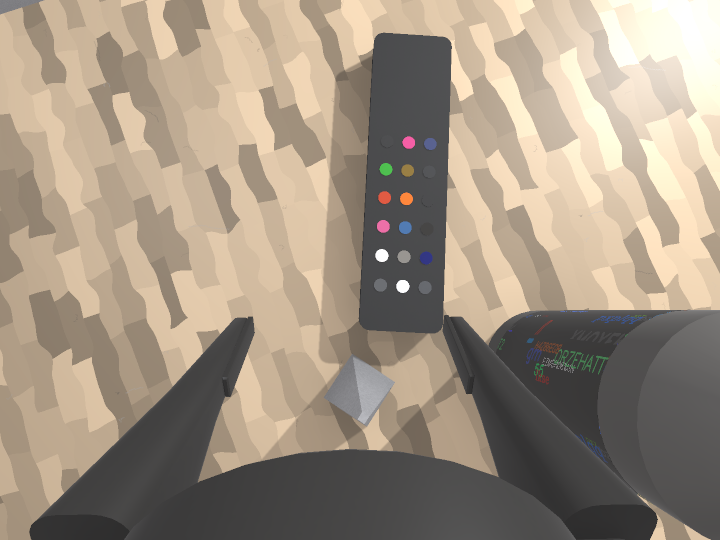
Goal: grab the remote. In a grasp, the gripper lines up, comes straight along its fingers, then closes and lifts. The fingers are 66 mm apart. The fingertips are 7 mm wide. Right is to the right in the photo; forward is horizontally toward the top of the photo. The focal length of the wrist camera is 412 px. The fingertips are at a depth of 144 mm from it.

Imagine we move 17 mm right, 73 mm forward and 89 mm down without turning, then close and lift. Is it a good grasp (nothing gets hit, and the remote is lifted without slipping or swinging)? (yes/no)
no

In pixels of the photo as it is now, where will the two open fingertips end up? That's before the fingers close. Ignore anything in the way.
(321, 192) and (434, 193)

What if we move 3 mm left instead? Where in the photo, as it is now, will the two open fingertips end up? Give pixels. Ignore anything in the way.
(244, 324) and (433, 323)

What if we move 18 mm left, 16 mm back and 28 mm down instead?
(226, 360) and (386, 359)

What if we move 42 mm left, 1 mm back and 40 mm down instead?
(178, 323) and (328, 322)

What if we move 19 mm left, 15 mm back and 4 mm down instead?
(201, 365) and (388, 364)

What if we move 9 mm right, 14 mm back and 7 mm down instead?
(282, 363) and (463, 361)

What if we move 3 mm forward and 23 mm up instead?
(236, 315) and (460, 313)

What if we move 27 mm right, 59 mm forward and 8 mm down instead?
(334, 168) and (505, 168)

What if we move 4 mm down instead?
(256, 323) and (440, 321)
